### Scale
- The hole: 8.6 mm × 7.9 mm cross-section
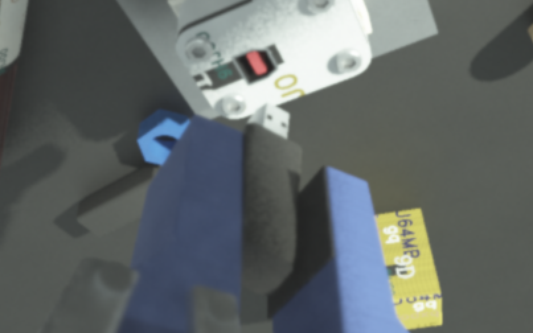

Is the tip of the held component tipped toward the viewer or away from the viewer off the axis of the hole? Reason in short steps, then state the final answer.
If it were straight, the held component would be seen about 41° from end-on
It's seen about 32° from end-on
Its rear end leans 41 - 32 = 9° toward the viewer, so its tip points away from the viewer
Answer: away
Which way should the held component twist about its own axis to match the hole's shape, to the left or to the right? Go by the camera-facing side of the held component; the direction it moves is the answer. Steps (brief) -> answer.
Across its tip, its midline runs from x=254, y=111 to x=285, y=127
Matched to the hole, that would run from x=262, y=104 to x=277, y=133
So it's rolled about 36° to the left
Answer: right
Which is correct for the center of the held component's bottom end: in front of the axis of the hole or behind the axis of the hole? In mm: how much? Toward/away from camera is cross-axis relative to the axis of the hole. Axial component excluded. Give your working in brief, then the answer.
Tip at x=270, y=119, hole at x=256, y=65
Gap along the axis ≈ 17.8 mm
Pushed straight in, it lands at x=267, y=70
Its miss has a component of 6.3 px away from the viewer
Scale that way ≈ 3.38 px/mm
Offset = 6.3 / 3.38 = 1.9 mm
Answer: behind, 1.9 mm
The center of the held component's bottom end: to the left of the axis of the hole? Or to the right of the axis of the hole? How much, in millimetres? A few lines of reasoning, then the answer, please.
Tip at x=270, y=119, hole at x=256, y=65
Gap along the axis ≈ 17.8 mm
Pushed straight in, it lands at x=267, y=70
Its miss has a component of 10.9 px to the right
Scale that way ≈ 4.16 px/mm
Offset = 10.9 / 4.16 = 2.6 mm
Answer: right, 2.6 mm
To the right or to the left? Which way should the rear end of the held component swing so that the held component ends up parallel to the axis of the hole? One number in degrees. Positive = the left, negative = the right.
-6
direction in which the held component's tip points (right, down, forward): [0.09, -0.62, 0.78]
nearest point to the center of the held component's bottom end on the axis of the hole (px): x=258, y=113
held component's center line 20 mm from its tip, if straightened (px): x=273, y=183
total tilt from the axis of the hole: 11 degrees
